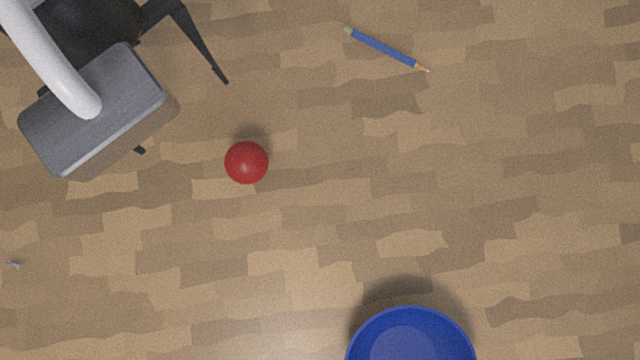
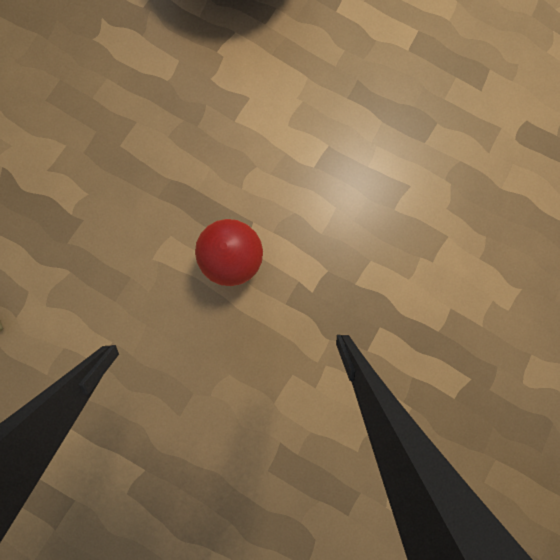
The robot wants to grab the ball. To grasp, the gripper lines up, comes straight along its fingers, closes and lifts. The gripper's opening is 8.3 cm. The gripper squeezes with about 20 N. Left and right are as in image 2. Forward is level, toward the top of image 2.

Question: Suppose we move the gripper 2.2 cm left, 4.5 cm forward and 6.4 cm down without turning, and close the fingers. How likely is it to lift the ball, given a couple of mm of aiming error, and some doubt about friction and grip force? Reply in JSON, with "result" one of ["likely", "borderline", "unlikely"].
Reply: {"result": "likely"}

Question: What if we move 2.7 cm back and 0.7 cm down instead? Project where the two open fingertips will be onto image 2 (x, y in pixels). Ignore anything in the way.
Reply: (125, 414) and (333, 403)

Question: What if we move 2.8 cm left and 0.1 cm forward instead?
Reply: (41, 346) and (262, 336)

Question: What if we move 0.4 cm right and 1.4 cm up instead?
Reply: (104, 356) and (356, 344)

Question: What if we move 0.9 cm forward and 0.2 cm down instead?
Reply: (122, 324) and (334, 314)

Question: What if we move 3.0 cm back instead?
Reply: (113, 433) and (337, 421)

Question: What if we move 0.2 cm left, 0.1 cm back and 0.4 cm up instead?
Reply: (106, 354) and (333, 344)

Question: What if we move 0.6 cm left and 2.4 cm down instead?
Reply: (135, 340) and (310, 332)
